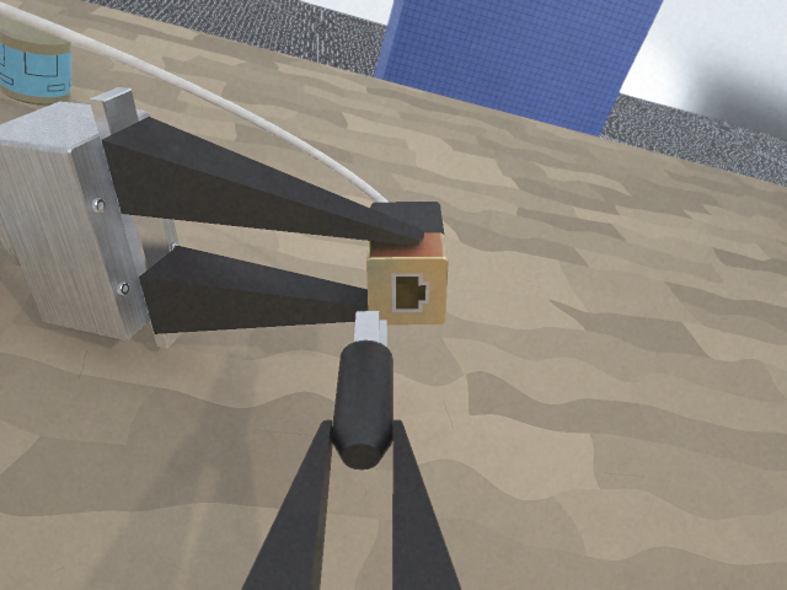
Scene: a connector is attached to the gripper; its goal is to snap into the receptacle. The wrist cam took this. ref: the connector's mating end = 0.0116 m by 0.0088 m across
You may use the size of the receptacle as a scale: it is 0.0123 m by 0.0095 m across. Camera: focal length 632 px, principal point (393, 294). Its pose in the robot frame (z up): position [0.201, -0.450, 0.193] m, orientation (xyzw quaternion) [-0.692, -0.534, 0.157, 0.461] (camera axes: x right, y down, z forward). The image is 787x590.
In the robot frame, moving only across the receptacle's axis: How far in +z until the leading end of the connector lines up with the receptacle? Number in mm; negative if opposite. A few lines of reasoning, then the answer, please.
Move right ≈ 11.7 mm, along [0.38, 0.89, 0.26]
Move away from the camera ≈ -1.5 mm, along [0.10, 0.24, -0.97]
z: 11.7 × 0.26 + -1.5 × -0.97 = 4.5 mm
So: 4.5
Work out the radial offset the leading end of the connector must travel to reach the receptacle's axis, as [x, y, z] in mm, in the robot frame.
[4.4, 10.0, 4.5]
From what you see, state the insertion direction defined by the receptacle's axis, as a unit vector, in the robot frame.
[-0.92, 0.40, 0.01]
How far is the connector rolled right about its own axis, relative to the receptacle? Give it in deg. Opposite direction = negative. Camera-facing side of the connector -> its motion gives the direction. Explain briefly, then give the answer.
Across its tip, its midline runs from (353, 326) to (383, 326)
Matched to the receptacle, that would run from (353, 326) to (383, 326)
So it's rolled about 0°
So: 0
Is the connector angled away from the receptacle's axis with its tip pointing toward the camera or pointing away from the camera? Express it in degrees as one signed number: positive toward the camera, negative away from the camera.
0
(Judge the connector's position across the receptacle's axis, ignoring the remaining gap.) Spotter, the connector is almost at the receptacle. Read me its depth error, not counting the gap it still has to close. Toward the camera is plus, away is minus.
-1.5 mm
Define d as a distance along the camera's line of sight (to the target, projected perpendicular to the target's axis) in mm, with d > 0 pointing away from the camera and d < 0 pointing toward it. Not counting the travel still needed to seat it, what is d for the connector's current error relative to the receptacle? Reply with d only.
1.5
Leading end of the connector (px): (368, 326)
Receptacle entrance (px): (407, 292)
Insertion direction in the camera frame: [0.00, -0.55, 0.83]
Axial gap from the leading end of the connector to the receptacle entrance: 16.3 mm
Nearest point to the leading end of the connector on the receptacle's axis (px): (408, 323)
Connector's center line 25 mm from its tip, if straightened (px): (365, 383)
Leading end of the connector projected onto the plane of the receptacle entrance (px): (370, 296)
